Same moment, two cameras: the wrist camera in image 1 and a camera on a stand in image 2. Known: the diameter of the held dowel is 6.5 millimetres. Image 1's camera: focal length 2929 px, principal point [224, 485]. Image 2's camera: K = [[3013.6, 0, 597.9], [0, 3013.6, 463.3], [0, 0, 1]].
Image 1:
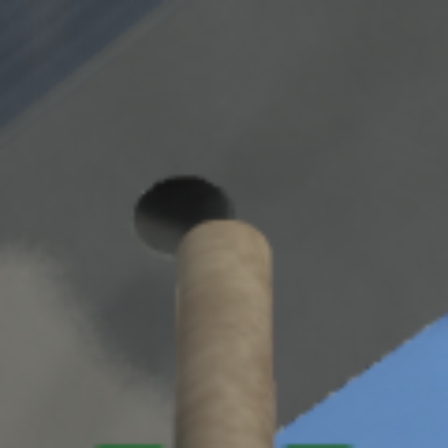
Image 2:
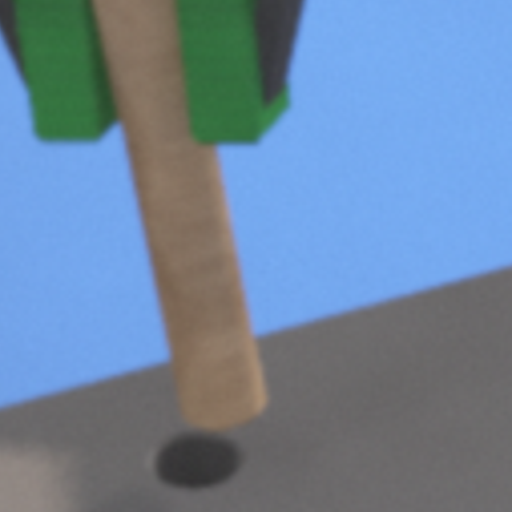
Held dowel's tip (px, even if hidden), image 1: [223, 252]
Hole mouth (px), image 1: [181, 219]
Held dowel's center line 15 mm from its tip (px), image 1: [223, 389]
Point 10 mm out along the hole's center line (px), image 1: [198, 305]
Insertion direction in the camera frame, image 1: [-0.12, -0.66, 0.74]
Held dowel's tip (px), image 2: [224, 411]
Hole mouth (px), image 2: [196, 459]
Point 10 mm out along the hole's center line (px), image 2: [189, 353]
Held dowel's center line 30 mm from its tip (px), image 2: [154, 63]
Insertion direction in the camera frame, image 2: [-0.03, 0.79, 0.61]
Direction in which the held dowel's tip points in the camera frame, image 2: [0.09, 0.81, 0.58]
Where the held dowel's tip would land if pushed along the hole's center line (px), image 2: [227, 460]
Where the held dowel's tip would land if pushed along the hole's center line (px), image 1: [215, 212]
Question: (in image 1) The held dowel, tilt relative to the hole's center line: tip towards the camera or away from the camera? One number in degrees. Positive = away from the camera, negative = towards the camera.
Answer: 1
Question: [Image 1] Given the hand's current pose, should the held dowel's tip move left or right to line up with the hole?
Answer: Left
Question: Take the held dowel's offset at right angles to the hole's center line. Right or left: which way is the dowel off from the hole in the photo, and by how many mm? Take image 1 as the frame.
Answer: Right, 2.4 mm
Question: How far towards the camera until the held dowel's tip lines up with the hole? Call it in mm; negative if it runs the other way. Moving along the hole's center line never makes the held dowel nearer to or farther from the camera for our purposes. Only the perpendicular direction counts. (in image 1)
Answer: 0.0
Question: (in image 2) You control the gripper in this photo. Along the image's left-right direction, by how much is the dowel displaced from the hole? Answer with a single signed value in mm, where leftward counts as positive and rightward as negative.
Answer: -2.4 mm
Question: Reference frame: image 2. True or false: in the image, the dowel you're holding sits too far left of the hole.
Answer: False
